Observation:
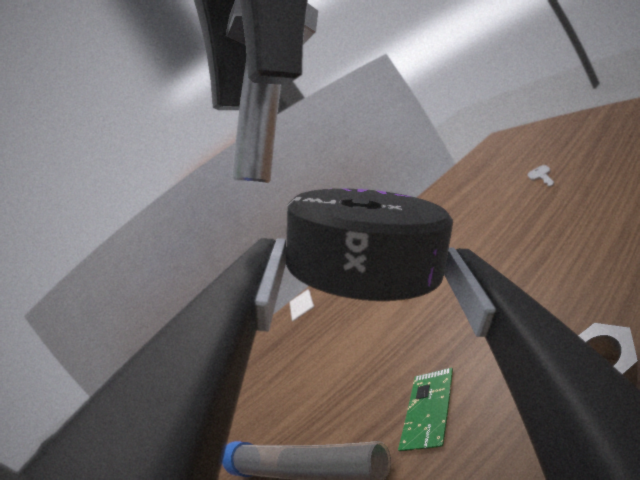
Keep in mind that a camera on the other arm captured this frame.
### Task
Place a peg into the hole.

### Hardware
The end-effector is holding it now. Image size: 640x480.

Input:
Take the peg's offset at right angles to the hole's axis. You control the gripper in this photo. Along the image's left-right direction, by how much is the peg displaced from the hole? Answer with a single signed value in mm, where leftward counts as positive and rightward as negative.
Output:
+27.6 mm
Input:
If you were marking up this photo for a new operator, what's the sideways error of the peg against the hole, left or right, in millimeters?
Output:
Left, 27.6 mm
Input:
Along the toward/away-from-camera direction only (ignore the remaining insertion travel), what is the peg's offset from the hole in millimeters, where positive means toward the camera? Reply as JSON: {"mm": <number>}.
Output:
{"mm": -6.4}
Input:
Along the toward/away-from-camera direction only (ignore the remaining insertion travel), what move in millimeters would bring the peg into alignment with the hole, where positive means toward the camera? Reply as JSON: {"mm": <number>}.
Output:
{"mm": 6.4}
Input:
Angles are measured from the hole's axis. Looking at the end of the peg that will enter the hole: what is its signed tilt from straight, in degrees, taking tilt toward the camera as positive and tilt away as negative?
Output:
14°
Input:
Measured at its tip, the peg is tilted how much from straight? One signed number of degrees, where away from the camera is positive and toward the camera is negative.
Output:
-14°
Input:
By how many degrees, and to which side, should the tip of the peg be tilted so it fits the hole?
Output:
2° to the right
